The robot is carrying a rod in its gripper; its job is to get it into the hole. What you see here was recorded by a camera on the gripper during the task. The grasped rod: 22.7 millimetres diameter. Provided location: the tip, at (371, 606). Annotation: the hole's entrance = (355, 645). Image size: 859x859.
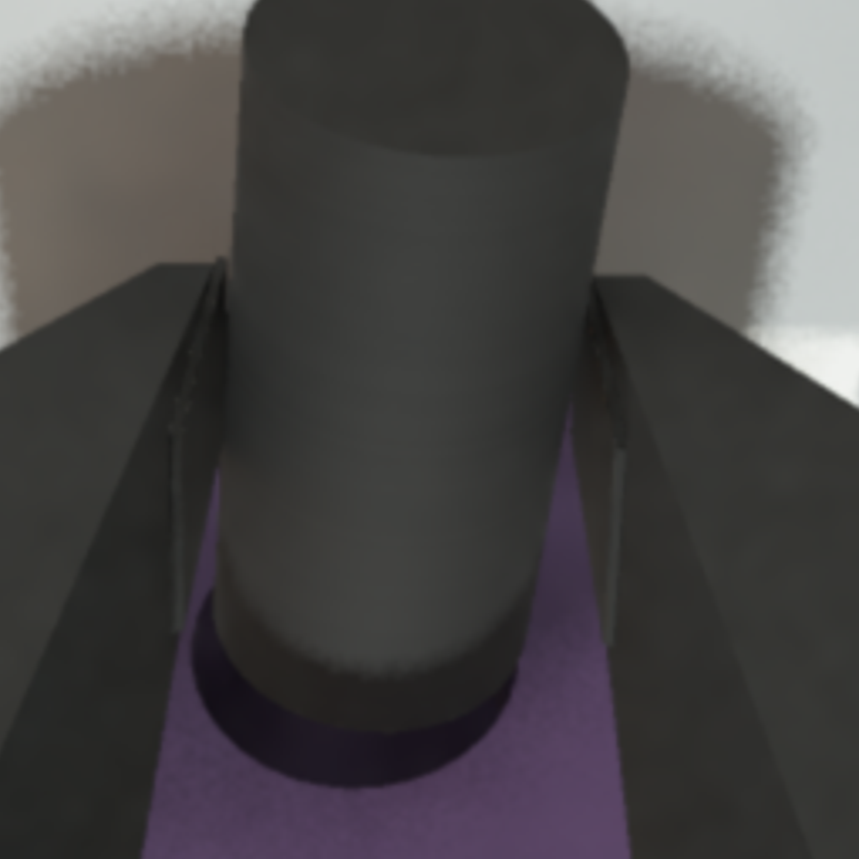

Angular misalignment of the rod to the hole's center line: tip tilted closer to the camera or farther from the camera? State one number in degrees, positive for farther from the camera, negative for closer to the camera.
-5

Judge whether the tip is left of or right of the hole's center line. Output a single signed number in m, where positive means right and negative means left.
0.0011

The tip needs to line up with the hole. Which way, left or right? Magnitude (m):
Left, 0.0011 m

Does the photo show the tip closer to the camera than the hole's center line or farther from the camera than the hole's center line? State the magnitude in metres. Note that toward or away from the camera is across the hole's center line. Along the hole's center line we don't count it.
Farther, 0.0017 m

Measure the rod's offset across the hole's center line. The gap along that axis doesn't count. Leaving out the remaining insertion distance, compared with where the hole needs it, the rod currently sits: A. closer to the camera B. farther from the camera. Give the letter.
B
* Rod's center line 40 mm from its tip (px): (424, 153)
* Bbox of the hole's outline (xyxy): [190, 518, 518, 788]
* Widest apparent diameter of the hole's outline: 328 px
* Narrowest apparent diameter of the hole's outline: 270 px
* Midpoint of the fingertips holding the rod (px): (400, 346)
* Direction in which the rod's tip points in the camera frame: [-0.08, 0.80, 0.60]
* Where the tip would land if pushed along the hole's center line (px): (371, 626)
